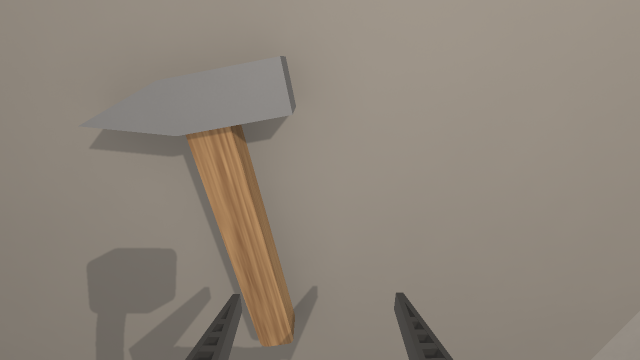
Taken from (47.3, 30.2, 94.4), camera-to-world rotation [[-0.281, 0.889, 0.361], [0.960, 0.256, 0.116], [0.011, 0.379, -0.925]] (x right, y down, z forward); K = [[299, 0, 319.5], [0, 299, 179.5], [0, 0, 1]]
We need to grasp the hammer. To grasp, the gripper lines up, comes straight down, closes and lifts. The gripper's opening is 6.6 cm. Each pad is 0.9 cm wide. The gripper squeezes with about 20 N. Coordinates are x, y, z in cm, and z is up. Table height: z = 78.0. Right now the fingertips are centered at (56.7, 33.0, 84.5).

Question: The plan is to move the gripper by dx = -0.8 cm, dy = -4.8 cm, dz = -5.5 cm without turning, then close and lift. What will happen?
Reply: It swings in the fingers, since they grip too far from its center of mass.

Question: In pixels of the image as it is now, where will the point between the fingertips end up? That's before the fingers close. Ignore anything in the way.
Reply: (241, 200)

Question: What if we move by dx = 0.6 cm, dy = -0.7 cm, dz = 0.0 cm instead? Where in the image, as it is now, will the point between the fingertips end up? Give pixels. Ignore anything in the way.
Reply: (298, 308)

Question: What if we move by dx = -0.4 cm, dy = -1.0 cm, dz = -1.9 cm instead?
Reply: (299, 261)

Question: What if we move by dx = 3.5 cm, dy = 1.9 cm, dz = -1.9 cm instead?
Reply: (334, 330)

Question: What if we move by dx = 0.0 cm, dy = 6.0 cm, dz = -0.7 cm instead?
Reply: (439, 317)

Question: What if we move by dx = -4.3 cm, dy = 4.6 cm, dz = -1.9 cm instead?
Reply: (441, 221)

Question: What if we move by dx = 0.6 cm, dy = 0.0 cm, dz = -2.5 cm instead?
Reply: (314, 274)

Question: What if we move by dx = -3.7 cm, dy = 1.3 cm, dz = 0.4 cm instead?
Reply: (379, 245)
